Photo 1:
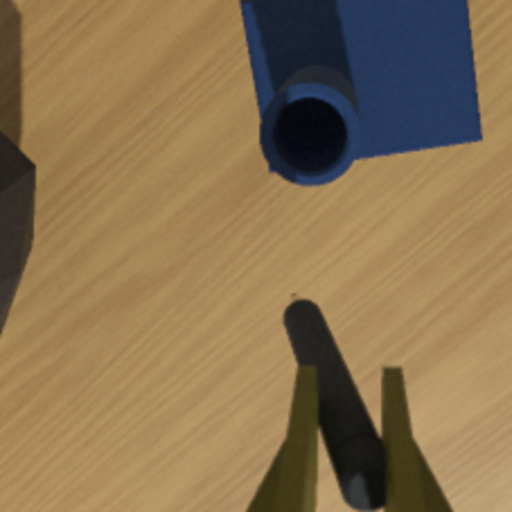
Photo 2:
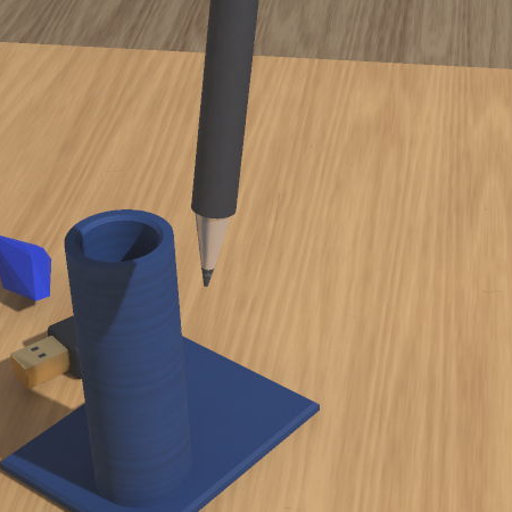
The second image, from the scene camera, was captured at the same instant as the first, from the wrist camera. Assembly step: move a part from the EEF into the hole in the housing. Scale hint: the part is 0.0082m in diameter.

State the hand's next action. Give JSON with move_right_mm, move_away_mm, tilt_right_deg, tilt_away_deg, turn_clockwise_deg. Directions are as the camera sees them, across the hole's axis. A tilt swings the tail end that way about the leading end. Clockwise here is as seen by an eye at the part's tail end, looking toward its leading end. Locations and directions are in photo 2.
{"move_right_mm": -15.8, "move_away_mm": 29.9, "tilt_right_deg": -8, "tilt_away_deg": -4, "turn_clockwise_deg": 0}
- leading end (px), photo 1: (293, 295)
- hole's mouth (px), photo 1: (310, 135)
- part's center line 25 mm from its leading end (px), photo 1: (307, 331)
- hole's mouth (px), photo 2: (119, 237)
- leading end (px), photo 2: (205, 285)
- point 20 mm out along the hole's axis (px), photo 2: (110, 154)
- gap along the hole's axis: 7 mm
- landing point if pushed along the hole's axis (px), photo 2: (207, 315)
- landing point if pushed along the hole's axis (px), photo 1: (294, 286)

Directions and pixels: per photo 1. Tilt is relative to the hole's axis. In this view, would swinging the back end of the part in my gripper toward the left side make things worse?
No

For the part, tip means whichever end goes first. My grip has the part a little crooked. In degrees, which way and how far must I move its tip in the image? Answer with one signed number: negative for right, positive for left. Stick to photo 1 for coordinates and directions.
-9°
